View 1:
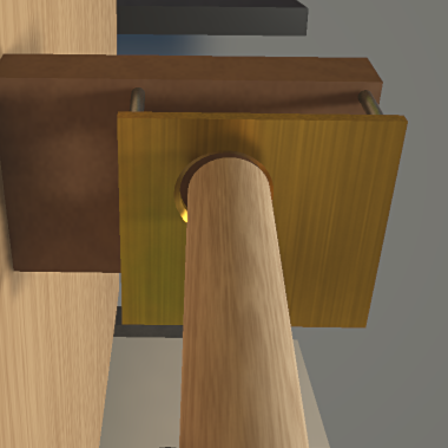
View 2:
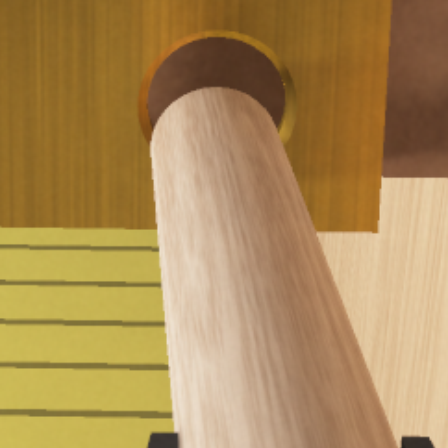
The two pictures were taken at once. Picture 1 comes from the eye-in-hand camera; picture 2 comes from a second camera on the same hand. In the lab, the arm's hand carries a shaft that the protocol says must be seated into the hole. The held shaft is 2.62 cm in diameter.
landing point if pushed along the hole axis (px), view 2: (213, 133)
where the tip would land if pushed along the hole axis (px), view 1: (226, 179)
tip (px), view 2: (214, 148)
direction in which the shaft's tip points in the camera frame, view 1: [0.06, -0.50, 0.86]
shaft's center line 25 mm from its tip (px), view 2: (226, 199)
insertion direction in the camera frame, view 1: [0.02, -0.50, 0.86]
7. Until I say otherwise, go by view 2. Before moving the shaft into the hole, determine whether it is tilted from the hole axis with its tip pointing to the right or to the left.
left
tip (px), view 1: (228, 193)
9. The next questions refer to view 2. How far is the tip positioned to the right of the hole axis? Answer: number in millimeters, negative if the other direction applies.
-1.5
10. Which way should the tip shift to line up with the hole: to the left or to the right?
right
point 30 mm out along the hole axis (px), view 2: (224, 161)
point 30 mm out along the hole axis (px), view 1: (230, 248)
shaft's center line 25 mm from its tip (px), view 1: (231, 239)
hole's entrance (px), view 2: (217, 107)
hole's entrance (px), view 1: (223, 194)
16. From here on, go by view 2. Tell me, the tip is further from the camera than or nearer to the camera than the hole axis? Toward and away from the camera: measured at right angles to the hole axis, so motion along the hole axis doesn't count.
further
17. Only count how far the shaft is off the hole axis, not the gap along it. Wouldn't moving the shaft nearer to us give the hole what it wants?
Yes
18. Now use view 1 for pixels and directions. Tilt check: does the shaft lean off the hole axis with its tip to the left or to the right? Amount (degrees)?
2.3° right
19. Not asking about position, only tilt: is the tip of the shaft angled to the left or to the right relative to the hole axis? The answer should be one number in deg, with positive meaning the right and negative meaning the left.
2.3
